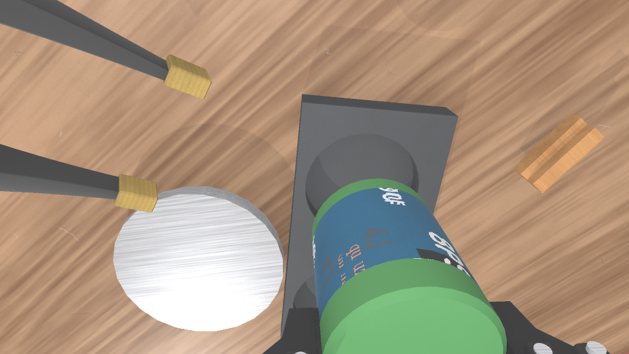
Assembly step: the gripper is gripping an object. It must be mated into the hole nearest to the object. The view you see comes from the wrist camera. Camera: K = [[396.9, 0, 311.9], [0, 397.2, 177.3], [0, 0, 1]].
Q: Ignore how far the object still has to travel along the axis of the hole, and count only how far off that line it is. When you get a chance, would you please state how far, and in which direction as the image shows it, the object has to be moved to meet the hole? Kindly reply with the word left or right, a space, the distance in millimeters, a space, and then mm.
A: right 2.7 mm
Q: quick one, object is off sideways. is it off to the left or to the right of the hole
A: to the left
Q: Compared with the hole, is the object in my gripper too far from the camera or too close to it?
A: It's too far from the camera.
